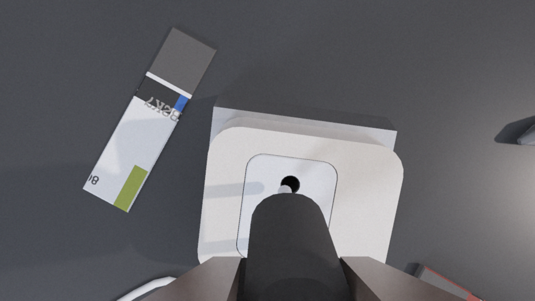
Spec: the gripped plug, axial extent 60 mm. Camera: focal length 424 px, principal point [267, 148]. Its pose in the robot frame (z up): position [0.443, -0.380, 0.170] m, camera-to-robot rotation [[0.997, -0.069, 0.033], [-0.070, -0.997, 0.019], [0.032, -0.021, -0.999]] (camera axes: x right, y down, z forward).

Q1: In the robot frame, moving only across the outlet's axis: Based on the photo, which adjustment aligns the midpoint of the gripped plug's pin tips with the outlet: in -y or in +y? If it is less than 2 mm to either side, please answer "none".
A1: none
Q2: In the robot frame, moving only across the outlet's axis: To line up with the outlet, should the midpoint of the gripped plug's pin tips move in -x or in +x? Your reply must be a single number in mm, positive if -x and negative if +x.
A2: -1
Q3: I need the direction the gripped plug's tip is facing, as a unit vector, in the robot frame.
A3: [0.05, 0.23, -0.97]
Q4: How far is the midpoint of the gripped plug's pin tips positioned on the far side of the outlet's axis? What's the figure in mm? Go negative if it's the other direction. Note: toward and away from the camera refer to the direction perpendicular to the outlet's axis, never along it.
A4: 0
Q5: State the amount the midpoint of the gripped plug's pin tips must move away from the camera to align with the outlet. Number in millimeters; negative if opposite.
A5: 0
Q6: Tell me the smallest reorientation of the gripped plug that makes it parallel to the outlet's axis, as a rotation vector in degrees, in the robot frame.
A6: [0, 0, 0]
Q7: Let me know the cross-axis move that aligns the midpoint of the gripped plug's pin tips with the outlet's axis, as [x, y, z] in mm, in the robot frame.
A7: [0.8, 0.3, 0.1]
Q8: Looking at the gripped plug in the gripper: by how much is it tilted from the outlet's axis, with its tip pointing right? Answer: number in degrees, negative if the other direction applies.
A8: 0
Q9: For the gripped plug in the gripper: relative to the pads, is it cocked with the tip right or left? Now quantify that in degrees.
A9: 0 deg
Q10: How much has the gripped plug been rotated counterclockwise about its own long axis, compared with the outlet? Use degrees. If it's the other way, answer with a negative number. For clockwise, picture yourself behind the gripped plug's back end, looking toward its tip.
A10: 8
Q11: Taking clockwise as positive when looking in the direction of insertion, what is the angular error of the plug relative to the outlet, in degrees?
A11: -8°
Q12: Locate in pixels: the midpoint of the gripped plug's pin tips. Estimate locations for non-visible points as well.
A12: [284, 219]
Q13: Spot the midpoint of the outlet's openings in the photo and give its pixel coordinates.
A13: [286, 212]
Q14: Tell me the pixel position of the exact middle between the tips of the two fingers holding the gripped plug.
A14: [290, 272]
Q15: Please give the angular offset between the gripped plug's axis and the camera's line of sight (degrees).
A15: 22 deg
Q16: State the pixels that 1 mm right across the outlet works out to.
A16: 3.0
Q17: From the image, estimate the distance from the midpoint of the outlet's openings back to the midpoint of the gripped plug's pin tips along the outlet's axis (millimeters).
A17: 6 mm
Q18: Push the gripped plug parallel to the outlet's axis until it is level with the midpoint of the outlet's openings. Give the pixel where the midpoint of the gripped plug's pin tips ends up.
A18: [283, 213]
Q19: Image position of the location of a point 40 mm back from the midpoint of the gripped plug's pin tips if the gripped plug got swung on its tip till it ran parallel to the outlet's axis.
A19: [290, 286]
